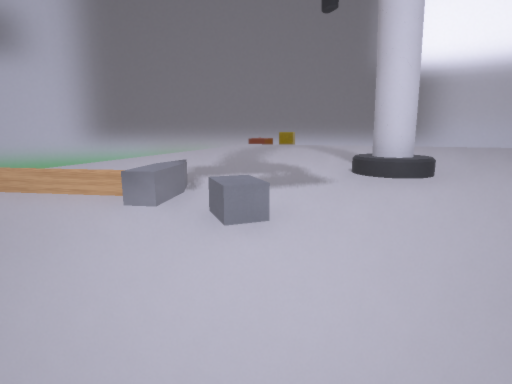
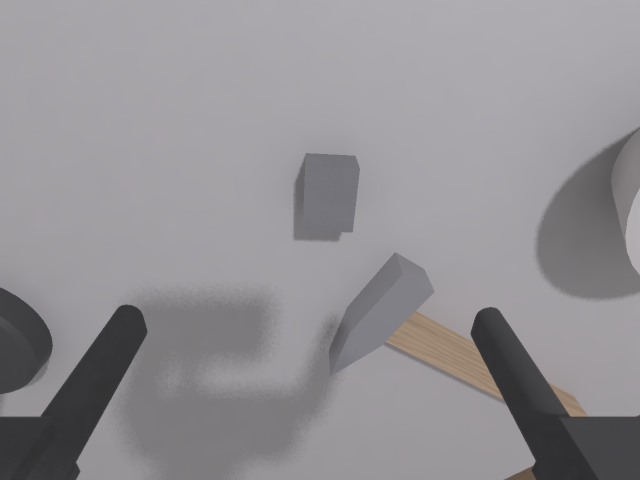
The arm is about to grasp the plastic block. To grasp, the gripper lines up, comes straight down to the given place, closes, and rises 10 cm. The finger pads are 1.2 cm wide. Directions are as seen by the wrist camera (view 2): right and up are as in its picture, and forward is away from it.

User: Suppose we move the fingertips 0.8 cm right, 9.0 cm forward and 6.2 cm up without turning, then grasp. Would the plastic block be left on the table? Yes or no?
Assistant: No
